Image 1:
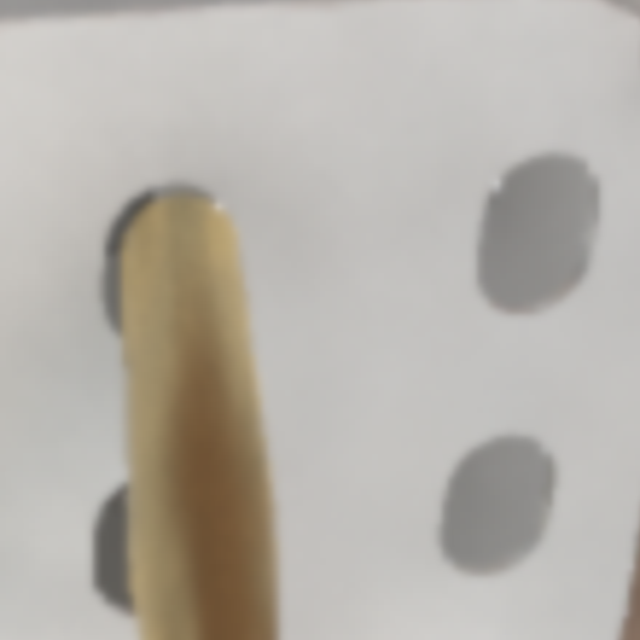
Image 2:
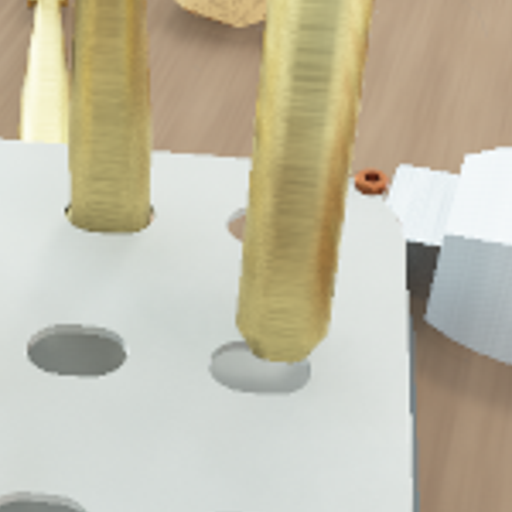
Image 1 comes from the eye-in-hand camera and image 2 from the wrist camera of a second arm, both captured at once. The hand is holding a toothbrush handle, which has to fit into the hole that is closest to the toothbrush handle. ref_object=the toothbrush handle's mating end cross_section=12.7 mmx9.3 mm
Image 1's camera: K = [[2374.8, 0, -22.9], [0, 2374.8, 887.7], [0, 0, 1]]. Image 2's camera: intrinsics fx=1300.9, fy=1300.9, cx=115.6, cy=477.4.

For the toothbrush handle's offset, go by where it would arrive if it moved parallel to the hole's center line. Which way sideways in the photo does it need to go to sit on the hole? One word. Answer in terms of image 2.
left

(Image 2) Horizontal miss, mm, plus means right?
2.4 mm

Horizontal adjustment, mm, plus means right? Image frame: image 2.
-2.4 mm

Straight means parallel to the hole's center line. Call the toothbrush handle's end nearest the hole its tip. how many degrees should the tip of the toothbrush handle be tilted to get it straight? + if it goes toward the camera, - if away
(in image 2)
-15.8°

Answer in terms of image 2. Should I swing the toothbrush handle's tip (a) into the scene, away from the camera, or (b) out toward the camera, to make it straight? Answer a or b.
a

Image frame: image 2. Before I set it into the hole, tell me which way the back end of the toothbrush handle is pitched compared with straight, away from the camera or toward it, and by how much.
Away from the camera by 15.8°
